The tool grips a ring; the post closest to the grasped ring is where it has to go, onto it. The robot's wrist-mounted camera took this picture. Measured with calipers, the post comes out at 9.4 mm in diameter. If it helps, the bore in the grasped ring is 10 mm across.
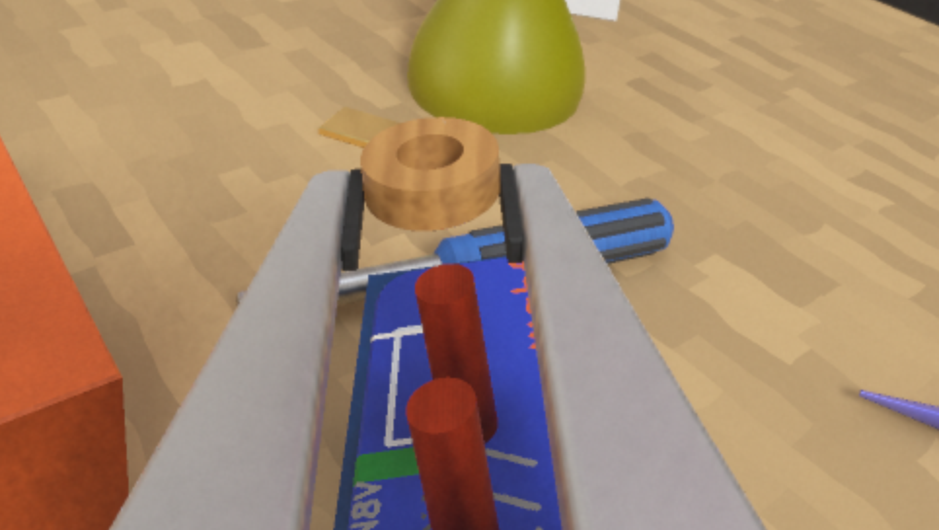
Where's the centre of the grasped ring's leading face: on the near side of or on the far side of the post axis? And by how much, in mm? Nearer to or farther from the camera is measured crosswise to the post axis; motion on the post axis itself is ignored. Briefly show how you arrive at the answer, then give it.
Leading end at x=433, y=191, post at x=444, y=283
Gap along the axis ≈ 15.8 mm
Pushed straight on, it lands at x=448, y=274
Its miss has a component of 7.9 px to the far side
Scale that way ≈ 4.11 px/mm
Offset = 7.9 / 4.11 = 1.9 mm
=> Far side, 1.9 mm
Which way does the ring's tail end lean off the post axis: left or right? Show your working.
Leading end at x=433, y=191
10 mm back along its center line: x=428, y=134
If it were straight, that would be at x=423, y=134
The difference has a component of 5.7 px right
At about 6.84 px/mm, that's 5.7 / 6.84 = 0.8 mm
Its tail end leans asin(0.8 / 10) = 5° that way, so its leading end points left
=> Right
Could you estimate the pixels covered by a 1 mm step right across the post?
6.5
